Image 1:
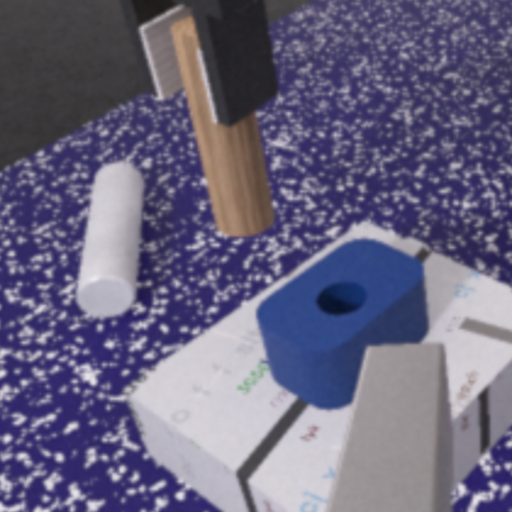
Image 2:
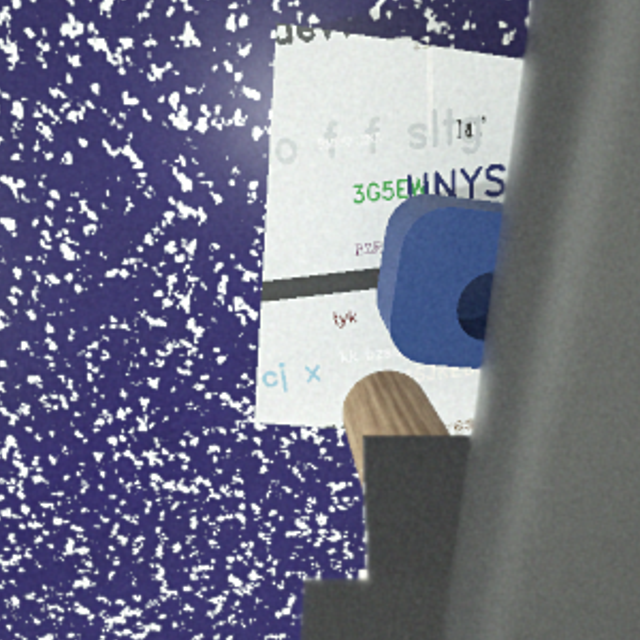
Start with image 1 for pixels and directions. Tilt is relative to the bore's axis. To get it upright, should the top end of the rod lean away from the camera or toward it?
toward
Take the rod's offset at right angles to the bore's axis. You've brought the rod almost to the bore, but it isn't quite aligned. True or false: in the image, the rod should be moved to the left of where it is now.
False
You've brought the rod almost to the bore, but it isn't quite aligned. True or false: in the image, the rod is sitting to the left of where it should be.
True
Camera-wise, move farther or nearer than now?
Farther
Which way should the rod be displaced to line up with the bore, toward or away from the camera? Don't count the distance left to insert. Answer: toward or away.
away
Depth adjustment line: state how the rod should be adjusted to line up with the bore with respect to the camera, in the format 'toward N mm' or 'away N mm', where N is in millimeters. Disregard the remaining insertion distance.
away 28.3 mm
